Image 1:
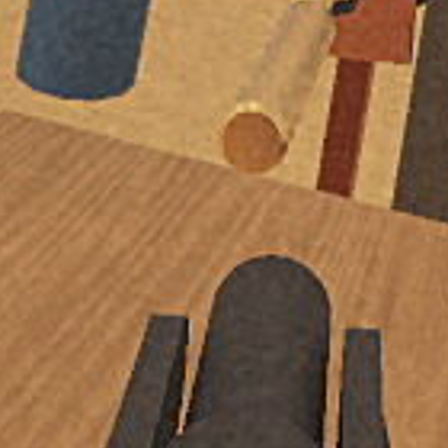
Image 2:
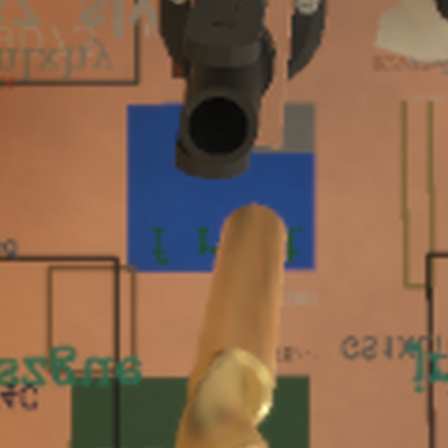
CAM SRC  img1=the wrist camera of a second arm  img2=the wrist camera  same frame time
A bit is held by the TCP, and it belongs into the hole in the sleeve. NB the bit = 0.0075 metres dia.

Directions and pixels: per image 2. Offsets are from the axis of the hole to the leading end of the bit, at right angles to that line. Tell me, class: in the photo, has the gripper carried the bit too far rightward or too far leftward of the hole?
It has carried it too far rightward.

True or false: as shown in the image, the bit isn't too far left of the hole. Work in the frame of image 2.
True

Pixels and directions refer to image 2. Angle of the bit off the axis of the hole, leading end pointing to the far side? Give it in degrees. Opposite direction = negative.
6

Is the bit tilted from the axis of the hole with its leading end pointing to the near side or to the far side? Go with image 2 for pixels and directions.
far side

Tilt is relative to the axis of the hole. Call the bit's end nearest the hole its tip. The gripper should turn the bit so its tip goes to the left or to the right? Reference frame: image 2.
So the tip goes to the left.

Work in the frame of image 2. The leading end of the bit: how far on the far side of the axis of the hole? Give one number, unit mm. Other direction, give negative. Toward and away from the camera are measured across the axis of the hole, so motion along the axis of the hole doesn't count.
4.0

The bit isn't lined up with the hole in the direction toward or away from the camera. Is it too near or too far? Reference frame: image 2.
Too far

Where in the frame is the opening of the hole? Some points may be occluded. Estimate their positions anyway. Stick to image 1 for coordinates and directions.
(271, 315)

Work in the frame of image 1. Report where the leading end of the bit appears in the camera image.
(251, 140)

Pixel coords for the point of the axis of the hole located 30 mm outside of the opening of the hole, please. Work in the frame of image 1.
(294, 157)

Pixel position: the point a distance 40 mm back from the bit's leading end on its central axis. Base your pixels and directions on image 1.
(310, 21)

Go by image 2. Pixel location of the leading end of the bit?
(254, 234)

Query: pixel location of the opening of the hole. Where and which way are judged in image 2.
(218, 126)

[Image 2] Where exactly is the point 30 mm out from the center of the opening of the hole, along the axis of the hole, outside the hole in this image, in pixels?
(200, 234)

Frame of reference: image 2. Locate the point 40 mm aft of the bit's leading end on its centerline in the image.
(228, 404)

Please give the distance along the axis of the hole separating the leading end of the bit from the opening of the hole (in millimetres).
20.4 mm

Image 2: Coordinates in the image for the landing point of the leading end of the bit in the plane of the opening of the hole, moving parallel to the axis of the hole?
(260, 161)

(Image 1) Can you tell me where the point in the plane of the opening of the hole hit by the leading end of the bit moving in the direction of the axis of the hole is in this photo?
(227, 244)
